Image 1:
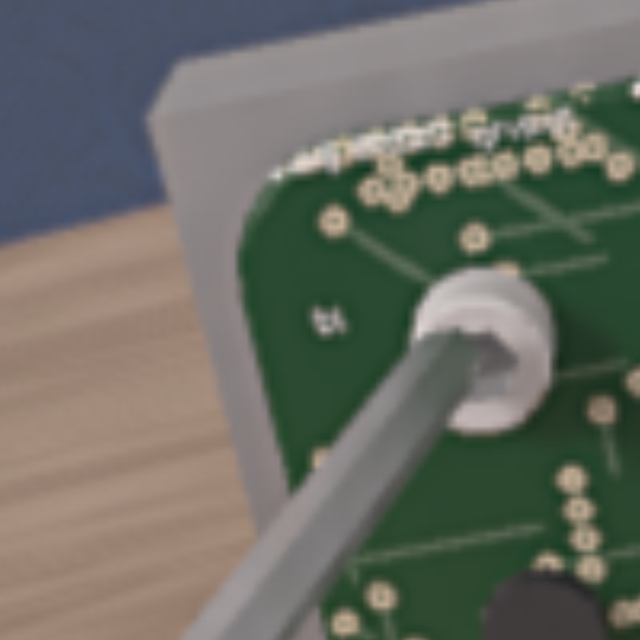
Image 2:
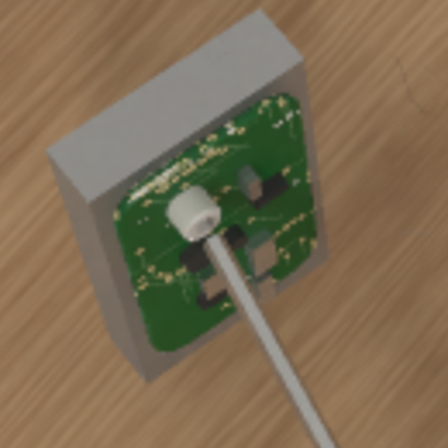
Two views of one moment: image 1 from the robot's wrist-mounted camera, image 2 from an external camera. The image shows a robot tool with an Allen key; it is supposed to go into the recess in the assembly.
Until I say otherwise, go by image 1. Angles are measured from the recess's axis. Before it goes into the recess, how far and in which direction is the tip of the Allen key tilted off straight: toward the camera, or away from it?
2° toward the camera
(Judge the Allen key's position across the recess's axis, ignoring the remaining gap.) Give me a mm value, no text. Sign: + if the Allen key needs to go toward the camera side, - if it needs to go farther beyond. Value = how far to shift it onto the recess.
-1.6
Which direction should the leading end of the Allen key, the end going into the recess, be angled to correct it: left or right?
left
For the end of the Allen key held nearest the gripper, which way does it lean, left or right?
left
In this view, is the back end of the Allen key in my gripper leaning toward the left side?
Yes
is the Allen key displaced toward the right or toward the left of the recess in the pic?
toward the left
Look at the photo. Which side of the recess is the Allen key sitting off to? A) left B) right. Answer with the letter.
A
